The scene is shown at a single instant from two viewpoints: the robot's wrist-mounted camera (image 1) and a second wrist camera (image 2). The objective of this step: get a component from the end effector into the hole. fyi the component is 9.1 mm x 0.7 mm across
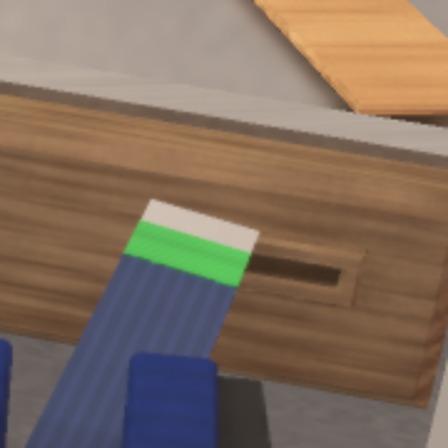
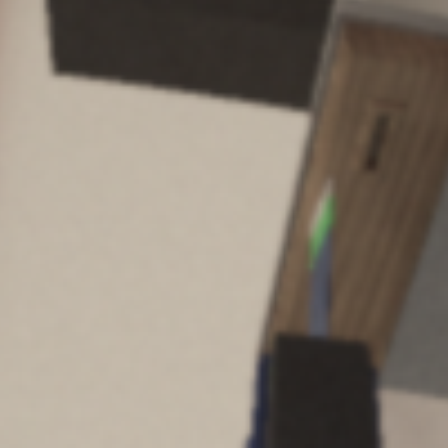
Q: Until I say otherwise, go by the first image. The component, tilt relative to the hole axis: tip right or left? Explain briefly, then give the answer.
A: Tip at (204, 218)
30 mm back along its center line: (122, 397)
If it were straight, that would be at (169, 403)
The difference has a component of 47.9 px left
At about 14.41 px/mm, that's 47.9 / 14.41 = 3.3 mm
Its tail end leans asin(3.3 / 30) = 6° that way, so its tip points right
Answer: Right
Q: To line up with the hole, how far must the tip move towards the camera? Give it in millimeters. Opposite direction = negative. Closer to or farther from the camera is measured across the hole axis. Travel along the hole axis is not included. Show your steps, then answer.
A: The first image: tip at (204, 218), hole at (278, 270)
The second image: tip at (323, 198), hole at (378, 143)
Let g be the gap along the axis, d the offset away from the first image's camera, and s the offset to the right in the first image
s ≈ -6.6 mm
In the first image it looks -3.4 mm out along the axis: 0.45 g + 0.89 d + 0.03 s = -3.4
In the second image it looks -8.3 mm across the axis (right is positive): 0.97 d + 0.24 s = -8.3
Solving: g = 6.6 mm, d = -6.9 mm
Answer: -6.9
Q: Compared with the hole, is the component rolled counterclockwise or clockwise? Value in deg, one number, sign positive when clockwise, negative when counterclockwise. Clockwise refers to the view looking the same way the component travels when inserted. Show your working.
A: Across its tip, its midline runs from (150, 202) to (258, 235)
Matched to the hole, that would run from (149, 206) to (259, 231)
So it's rolled about 5° clockwise
Answer: 5
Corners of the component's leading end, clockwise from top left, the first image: (151, 198), (259, 231), (257, 239), (149, 206)
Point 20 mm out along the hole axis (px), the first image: (265, 386)
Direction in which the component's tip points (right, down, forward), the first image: [0.30, -0.43, 0.85]
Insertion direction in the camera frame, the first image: [0.20, -0.45, 0.87]
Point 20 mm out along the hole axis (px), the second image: (382, 225)
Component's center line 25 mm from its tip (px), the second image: (319, 327)
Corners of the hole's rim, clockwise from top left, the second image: (380, 113), (391, 116), (376, 172), (364, 170)
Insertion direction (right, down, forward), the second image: [0.05, -0.75, 0.66]
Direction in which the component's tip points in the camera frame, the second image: [0.05, -0.82, 0.58]
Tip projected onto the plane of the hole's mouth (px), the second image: (323, 172)
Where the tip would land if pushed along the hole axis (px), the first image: (210, 184)
